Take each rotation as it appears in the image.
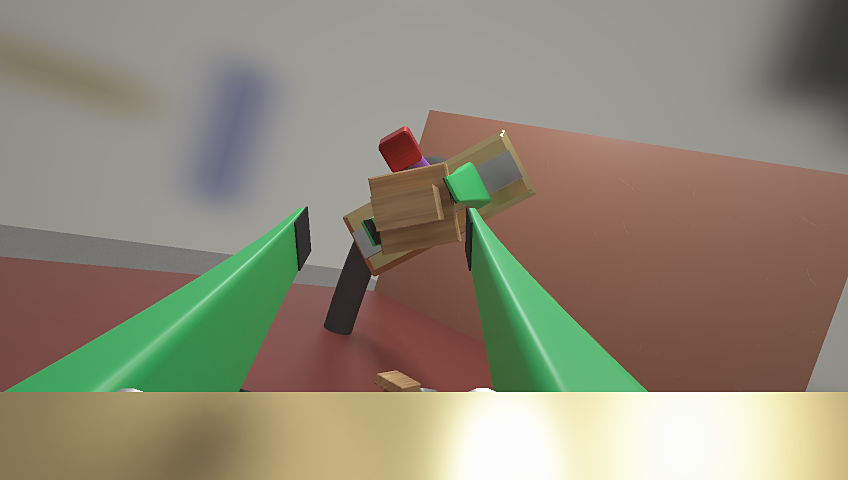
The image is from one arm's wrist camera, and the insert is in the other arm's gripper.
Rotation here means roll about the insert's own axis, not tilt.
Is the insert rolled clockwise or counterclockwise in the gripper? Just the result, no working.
clockwise
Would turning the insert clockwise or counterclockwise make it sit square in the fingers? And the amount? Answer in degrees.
counterclockwise, 16°
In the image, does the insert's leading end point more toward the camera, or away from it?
toward
